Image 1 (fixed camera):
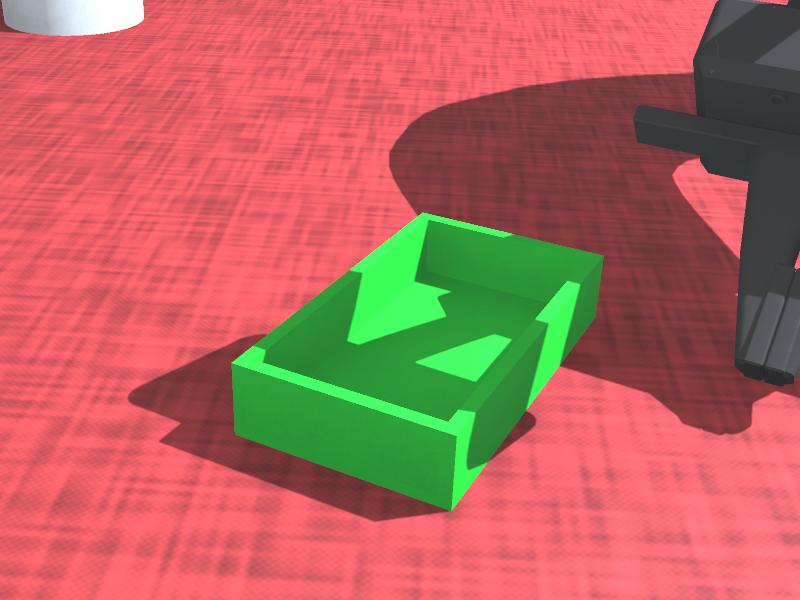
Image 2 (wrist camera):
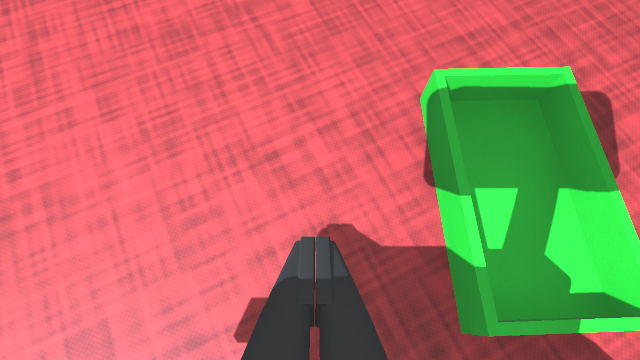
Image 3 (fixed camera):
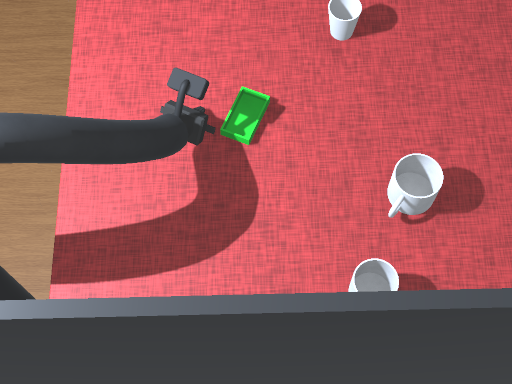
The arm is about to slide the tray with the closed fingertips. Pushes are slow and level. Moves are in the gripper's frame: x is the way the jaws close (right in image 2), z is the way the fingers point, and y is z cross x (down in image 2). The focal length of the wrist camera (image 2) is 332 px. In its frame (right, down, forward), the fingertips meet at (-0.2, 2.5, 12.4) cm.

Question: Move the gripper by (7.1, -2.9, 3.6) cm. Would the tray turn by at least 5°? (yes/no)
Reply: yes
